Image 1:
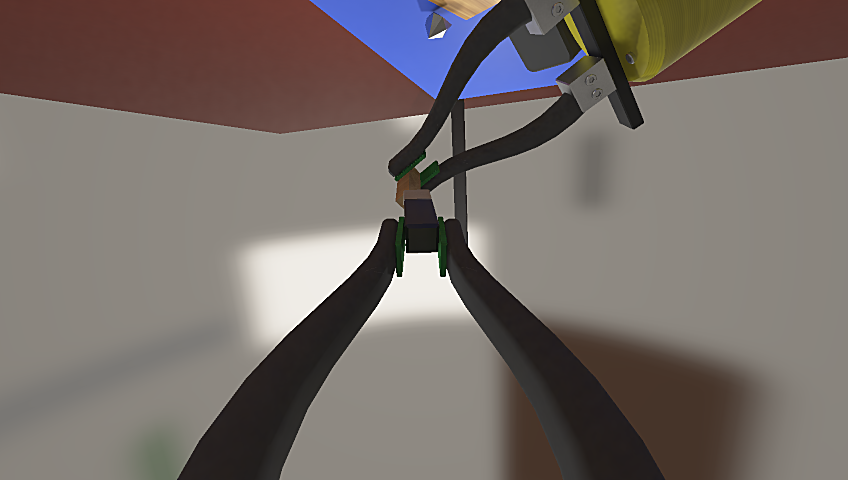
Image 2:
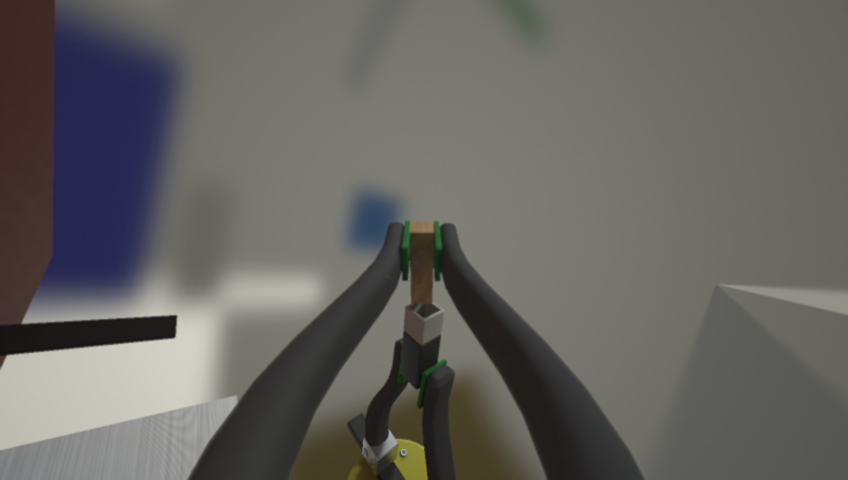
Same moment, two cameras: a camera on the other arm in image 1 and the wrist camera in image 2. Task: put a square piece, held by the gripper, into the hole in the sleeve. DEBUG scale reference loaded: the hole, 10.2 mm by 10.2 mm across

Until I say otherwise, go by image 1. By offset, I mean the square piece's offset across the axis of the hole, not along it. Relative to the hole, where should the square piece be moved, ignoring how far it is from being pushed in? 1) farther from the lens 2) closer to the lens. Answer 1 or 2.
2
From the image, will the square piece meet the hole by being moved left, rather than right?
No
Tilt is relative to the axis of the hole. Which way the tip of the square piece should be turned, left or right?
It should be turned to the right.
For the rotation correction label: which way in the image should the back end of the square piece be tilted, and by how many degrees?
Left, 3.6°
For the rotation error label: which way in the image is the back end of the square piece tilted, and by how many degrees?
Right, 3.6°
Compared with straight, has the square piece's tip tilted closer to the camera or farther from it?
Farther from the camera.
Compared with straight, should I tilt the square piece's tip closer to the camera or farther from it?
Closer to the camera.
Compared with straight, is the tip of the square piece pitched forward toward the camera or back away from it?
The tip is pitched back away from the camera.
